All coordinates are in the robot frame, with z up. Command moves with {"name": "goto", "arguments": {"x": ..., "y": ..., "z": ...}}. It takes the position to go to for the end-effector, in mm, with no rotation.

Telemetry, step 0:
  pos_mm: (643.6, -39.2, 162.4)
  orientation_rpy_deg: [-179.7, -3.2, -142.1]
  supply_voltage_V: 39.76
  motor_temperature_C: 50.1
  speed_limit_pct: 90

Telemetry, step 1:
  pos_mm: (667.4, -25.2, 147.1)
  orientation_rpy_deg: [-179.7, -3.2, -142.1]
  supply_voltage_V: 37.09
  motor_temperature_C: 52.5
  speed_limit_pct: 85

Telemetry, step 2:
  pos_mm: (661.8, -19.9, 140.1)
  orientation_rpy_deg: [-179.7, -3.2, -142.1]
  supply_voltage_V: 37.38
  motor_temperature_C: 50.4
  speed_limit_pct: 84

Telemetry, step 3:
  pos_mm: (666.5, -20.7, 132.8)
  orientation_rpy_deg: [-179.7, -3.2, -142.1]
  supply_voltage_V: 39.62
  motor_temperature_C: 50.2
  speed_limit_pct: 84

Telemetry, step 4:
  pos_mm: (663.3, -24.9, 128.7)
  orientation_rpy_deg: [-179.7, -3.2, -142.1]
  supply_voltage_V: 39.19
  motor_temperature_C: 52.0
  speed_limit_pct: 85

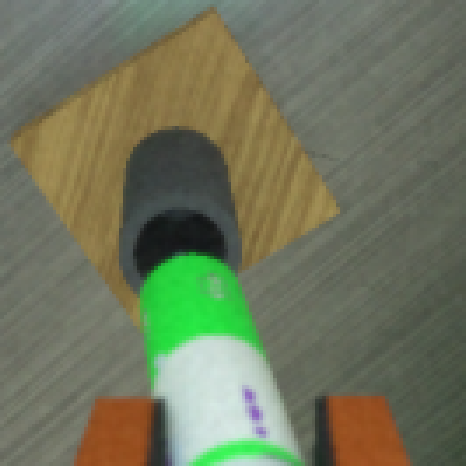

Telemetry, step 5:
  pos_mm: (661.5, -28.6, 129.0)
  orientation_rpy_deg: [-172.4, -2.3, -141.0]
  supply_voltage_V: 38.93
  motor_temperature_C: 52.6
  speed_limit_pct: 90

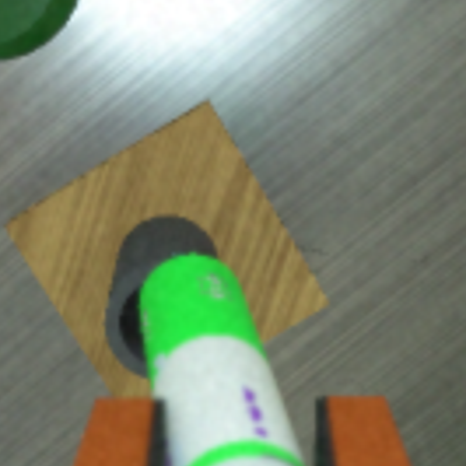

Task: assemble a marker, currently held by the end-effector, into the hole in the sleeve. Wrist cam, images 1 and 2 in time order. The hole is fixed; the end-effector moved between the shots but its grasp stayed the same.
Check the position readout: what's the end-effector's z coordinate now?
129.0
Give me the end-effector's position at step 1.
(667.4, -25.2, 147.1)
